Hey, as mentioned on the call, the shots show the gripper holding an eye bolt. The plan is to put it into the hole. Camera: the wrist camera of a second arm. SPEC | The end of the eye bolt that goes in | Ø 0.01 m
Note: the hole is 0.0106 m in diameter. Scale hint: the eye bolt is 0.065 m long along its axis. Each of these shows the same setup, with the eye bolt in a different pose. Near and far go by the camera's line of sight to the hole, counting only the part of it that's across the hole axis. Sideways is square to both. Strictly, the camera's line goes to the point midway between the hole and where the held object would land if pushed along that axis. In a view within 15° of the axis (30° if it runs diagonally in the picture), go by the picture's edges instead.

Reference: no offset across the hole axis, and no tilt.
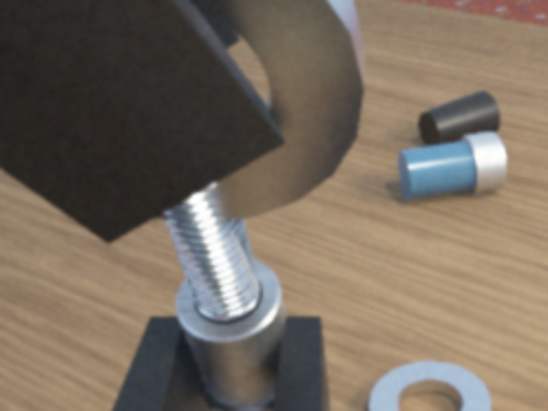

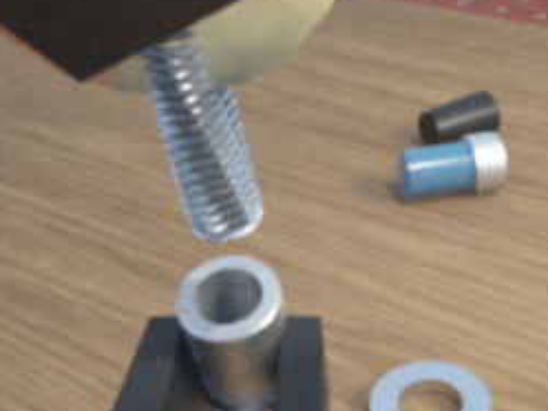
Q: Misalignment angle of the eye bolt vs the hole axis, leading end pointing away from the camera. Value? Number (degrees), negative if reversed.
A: -13
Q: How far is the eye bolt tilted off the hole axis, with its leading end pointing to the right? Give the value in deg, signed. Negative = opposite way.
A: 0
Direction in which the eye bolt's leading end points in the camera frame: [0.08, 0.76, 0.65]

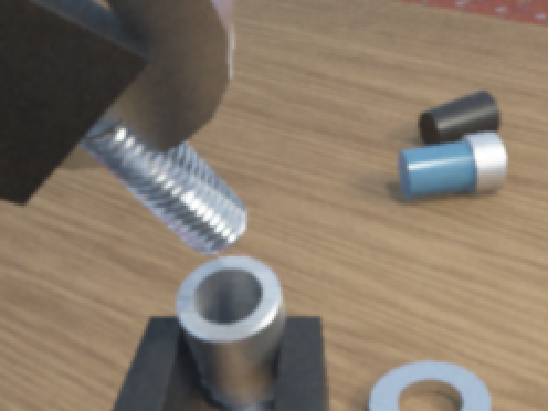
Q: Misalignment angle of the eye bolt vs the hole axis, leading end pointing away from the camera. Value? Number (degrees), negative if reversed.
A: 1
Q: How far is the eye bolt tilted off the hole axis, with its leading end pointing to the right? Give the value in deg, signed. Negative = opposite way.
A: 20
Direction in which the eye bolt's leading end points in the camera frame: [0.31, 0.46, 0.83]

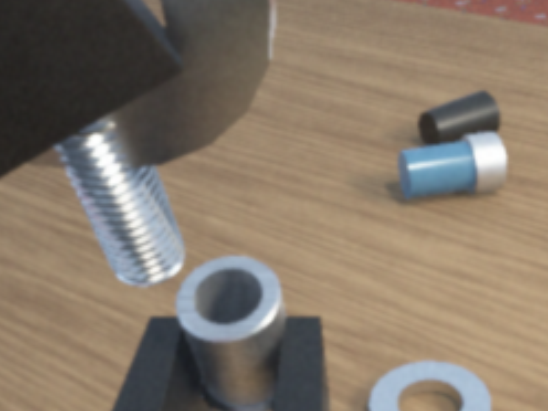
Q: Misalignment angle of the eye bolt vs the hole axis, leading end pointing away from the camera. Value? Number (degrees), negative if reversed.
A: 0
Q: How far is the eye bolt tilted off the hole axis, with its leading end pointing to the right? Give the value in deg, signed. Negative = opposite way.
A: 0
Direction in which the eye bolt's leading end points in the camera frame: [0.00, 0.60, 0.80]

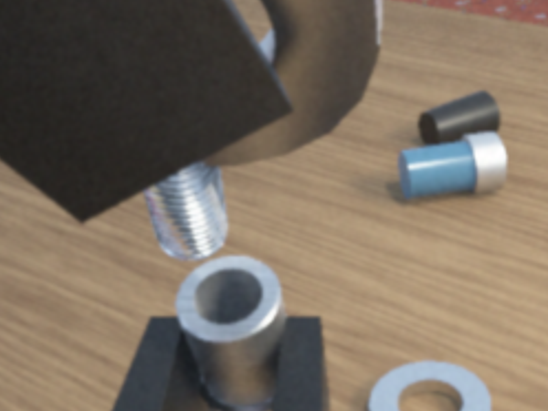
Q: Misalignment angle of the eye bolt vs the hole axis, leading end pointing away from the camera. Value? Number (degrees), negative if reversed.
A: 11
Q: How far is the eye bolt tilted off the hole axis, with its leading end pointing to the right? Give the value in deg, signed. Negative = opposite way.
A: -3
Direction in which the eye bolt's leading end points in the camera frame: [-0.13, 0.46, 0.88]

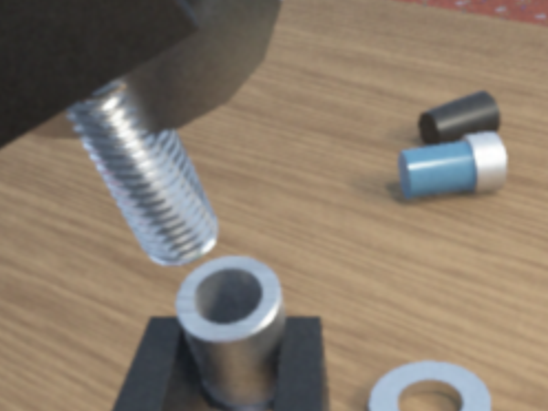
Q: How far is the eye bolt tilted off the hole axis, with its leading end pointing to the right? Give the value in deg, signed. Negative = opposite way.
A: 5
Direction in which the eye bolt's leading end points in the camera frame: [0.10, 0.59, 0.80]

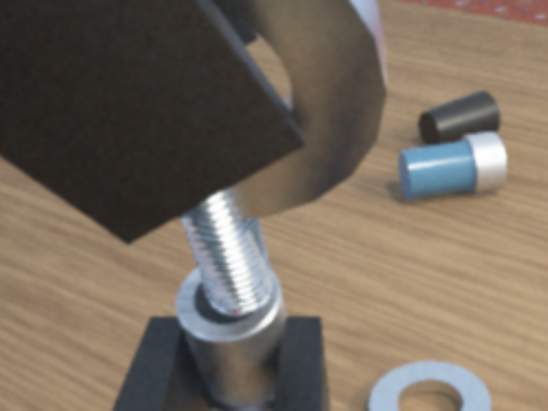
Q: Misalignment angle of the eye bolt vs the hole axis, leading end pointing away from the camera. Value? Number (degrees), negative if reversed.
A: 2
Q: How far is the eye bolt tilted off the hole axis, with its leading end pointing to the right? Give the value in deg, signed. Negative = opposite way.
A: 0
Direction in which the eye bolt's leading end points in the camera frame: [-0.01, 0.58, 0.82]
